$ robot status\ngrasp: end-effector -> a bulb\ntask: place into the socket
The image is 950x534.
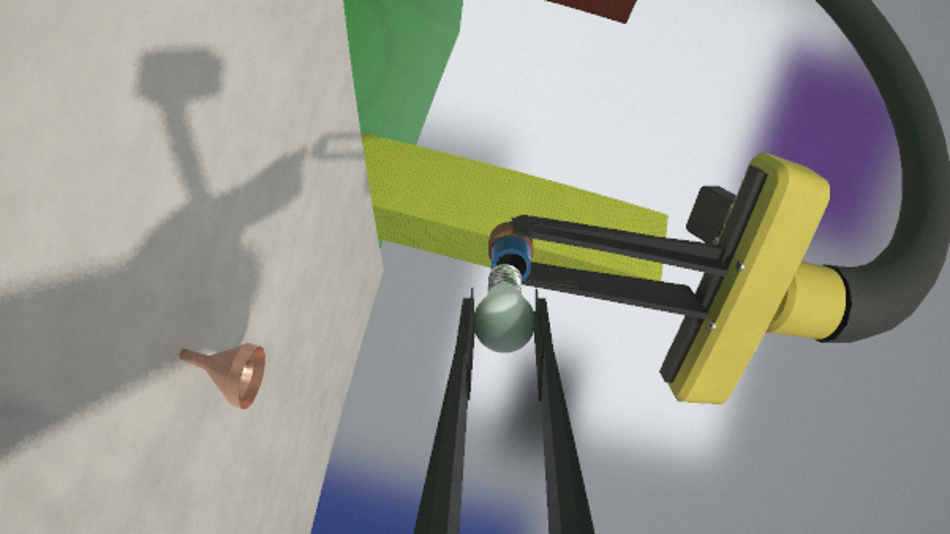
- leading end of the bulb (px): (504,277)
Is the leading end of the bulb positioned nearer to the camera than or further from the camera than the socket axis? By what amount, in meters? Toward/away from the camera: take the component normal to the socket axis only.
0.009 m nearer
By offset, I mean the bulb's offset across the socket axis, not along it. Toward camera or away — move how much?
9 mm away from the camera.
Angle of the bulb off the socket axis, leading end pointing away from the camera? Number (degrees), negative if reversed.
-6
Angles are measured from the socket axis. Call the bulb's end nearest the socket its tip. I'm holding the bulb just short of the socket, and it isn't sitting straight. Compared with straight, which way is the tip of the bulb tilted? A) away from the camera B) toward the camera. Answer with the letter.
B
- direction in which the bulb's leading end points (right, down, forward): [0.00, -0.59, 0.81]
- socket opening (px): (511,266)
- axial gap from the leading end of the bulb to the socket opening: 0.024 m
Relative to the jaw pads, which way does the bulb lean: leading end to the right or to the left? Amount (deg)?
0°
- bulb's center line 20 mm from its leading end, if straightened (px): (504,307)
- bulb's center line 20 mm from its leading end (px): (504,312)
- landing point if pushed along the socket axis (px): (504,246)
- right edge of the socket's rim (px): (526,266)
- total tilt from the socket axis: 6°
